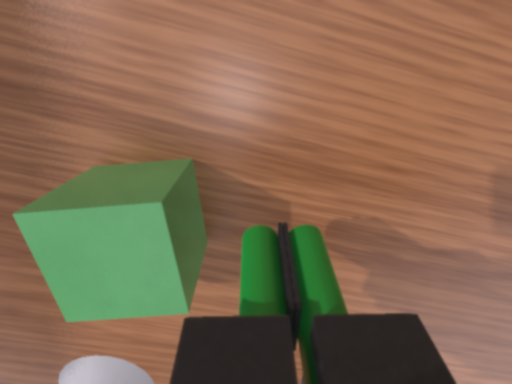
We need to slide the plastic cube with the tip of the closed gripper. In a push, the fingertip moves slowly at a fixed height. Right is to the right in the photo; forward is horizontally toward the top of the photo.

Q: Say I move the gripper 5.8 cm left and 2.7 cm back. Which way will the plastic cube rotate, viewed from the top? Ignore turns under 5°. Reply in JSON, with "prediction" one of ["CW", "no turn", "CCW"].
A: {"prediction": "CW"}

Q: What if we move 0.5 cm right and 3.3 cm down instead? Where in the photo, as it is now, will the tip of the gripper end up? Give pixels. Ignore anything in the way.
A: [284, 204]

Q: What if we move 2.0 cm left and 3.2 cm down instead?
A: [232, 205]

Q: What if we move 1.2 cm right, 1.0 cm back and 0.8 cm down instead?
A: [308, 253]

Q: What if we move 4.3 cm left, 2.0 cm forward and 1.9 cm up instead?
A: [134, 223]

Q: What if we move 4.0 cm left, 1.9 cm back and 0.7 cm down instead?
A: [181, 272]

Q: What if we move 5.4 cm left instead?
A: [134, 244]

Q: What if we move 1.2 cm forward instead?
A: [282, 216]
